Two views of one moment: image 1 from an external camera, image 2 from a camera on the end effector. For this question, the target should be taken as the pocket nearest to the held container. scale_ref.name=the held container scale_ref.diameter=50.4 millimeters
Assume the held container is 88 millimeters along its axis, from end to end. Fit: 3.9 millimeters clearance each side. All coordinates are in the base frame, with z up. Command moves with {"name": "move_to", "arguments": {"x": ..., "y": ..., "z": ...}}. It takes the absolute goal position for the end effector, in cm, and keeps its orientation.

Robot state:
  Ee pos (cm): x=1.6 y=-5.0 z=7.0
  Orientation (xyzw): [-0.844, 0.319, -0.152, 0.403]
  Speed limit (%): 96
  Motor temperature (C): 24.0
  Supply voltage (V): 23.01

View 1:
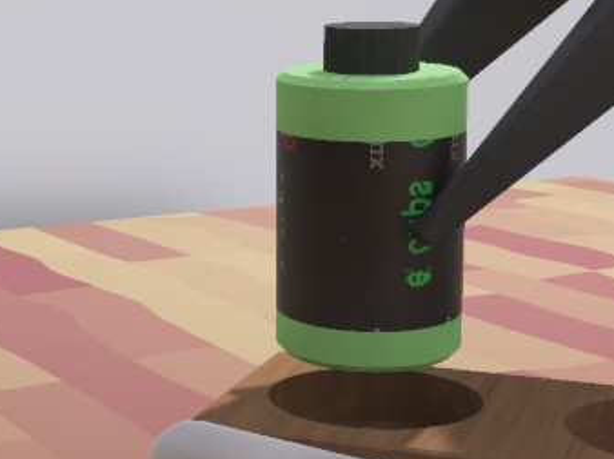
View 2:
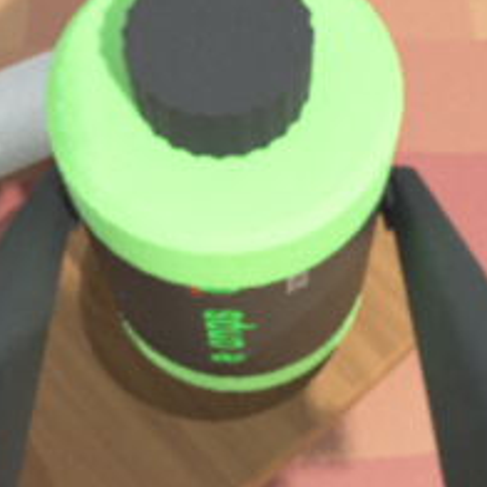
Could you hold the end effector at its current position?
{"name": "move_to", "arguments": {"x": 1.6, "y": -5.0, "z": 7.0}}
